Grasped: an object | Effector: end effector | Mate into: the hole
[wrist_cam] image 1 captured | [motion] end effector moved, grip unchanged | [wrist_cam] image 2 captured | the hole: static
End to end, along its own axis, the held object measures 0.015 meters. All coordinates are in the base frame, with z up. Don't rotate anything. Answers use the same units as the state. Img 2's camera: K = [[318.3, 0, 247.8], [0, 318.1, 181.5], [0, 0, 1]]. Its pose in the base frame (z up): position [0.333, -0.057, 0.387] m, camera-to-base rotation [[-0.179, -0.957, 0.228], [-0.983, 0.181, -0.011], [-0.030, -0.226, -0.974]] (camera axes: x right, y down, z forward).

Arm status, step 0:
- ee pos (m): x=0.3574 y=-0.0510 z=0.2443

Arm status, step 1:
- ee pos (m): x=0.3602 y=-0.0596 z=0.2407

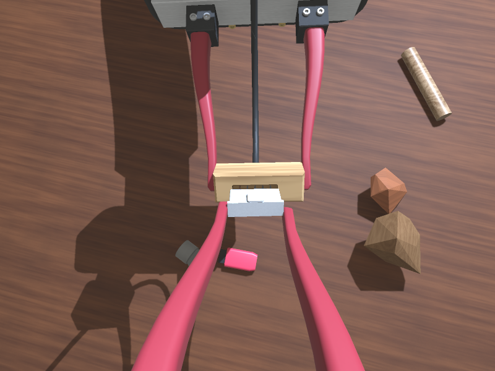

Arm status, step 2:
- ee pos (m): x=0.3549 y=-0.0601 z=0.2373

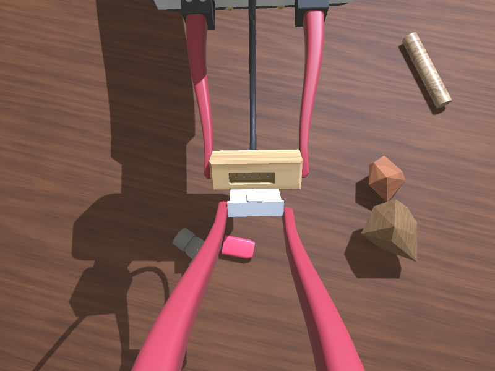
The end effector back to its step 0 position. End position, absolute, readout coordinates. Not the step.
x=0.3574 y=-0.0510 z=0.2443
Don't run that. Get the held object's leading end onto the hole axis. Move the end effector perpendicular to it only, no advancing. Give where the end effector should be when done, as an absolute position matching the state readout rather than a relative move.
x=0.3574 y=-0.0590 z=0.2392
